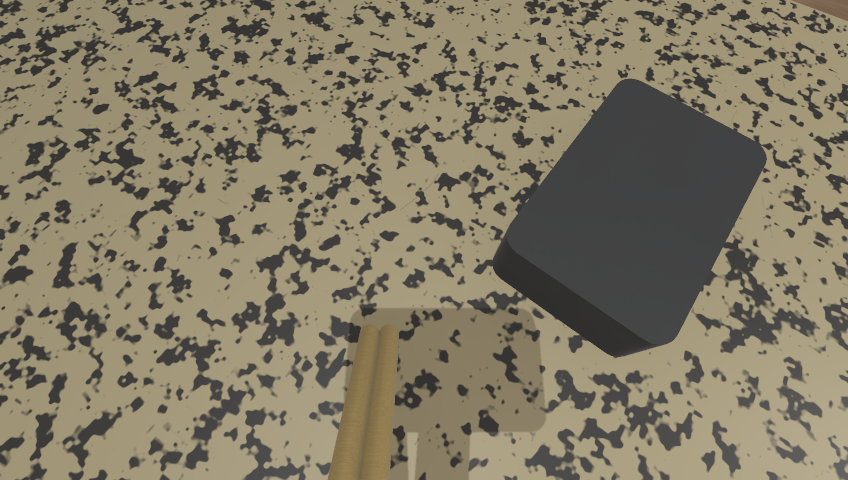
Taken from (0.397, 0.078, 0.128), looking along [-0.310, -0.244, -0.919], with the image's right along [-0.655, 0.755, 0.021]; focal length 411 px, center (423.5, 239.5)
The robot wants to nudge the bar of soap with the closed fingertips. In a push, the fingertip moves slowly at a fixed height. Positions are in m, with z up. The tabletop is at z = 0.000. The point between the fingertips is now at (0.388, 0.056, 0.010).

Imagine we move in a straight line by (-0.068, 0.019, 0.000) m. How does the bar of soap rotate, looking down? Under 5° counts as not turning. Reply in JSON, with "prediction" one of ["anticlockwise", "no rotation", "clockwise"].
{"prediction": "clockwise"}

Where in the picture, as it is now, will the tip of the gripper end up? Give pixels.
(567, 212)

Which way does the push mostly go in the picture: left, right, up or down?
right
